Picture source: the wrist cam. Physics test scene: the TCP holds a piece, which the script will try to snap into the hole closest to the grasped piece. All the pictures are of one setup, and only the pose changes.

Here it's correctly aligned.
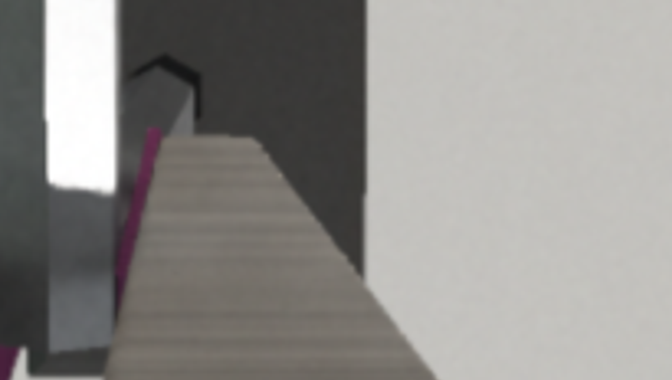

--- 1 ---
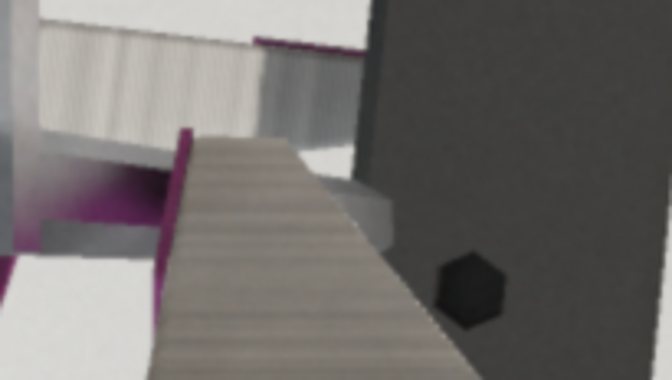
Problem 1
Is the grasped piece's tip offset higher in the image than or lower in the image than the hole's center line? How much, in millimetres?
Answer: higher, 6.1 mm

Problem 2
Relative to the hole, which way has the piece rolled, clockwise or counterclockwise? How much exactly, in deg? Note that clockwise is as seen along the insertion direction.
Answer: counterclockwise, 8°

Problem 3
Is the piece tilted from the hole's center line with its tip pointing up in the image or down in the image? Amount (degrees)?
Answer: down, 4°

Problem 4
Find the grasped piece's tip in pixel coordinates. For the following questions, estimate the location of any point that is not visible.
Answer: (357, 223)

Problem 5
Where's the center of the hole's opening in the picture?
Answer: (469, 290)

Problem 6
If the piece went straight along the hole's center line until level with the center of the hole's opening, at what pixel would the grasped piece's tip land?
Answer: (384, 211)

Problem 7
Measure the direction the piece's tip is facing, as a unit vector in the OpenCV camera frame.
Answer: [0.28, 0.12, 0.95]

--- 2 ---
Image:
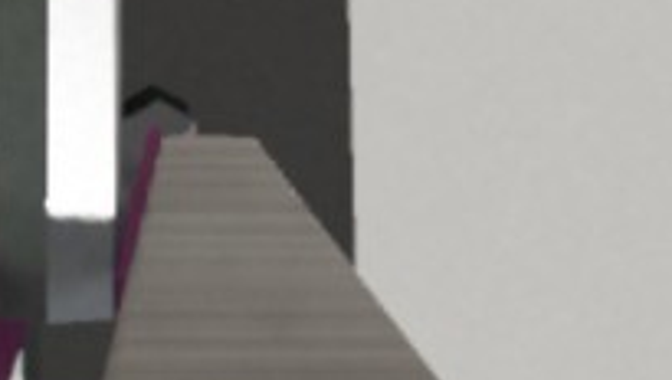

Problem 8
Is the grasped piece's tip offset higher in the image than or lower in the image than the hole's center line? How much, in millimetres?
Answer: lower, 0.5 mm

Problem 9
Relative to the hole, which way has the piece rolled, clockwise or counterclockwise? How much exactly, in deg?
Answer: clockwise, 2°

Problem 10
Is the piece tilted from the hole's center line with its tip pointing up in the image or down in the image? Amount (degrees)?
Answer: 0°

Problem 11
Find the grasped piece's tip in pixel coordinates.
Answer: (158, 142)

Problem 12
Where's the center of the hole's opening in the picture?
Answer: (152, 126)

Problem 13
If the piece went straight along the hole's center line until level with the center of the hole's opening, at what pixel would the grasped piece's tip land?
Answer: (168, 132)

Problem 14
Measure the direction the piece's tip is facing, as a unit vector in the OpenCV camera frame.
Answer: [0.00, -0.01, 1.00]

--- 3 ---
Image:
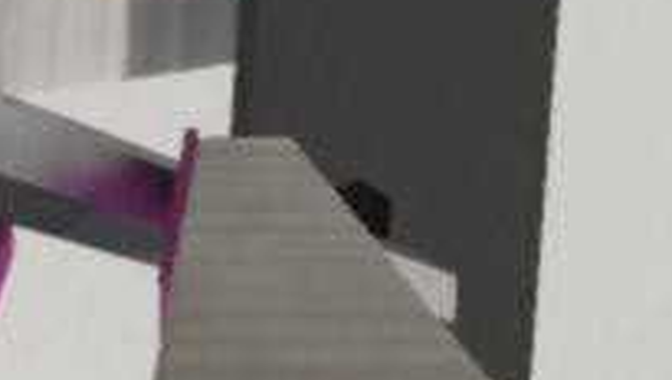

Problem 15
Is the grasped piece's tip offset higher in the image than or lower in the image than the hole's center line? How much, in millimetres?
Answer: lower, 1.6 mm

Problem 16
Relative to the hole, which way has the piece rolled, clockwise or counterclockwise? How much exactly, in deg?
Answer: counterclockwise, 4°

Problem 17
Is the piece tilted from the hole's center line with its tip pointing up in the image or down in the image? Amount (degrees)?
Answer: down, 17°

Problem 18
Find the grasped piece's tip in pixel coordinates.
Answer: (420, 299)

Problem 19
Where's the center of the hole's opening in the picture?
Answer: (356, 217)

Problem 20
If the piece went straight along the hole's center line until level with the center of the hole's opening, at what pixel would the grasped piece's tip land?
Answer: (408, 237)

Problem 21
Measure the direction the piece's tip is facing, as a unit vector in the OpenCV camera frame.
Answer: [0.39, 0.23, 0.89]

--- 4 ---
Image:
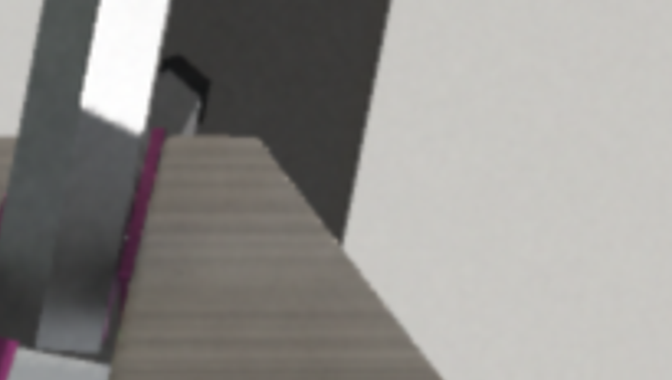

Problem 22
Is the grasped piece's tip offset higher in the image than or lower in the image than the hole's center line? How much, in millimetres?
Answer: 0.0 mm

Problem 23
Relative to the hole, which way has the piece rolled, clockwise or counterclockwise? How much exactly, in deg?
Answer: 0°

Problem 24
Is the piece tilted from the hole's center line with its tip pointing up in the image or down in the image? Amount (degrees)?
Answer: 0°

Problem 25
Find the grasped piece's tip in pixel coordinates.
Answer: (160, 111)

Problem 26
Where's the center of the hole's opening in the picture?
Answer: (171, 94)

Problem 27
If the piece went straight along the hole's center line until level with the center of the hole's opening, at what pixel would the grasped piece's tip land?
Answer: (171, 94)

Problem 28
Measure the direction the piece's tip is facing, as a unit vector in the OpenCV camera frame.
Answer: [0.00, -0.06, 1.00]

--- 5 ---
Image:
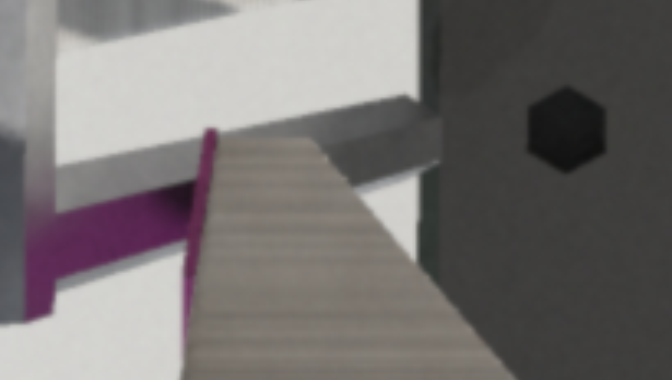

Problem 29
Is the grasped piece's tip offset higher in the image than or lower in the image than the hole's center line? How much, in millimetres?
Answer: lower, 0.3 mm

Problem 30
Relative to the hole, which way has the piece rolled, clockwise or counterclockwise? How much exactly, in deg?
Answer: 0°

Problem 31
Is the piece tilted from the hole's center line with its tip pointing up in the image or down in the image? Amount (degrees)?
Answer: down, 2°

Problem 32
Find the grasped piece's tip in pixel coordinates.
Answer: (407, 137)

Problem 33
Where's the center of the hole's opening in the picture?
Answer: (566, 130)

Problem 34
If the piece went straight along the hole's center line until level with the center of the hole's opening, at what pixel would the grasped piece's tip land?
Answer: (408, 133)

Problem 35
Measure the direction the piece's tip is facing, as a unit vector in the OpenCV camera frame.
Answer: [0.33, -0.03, 0.94]
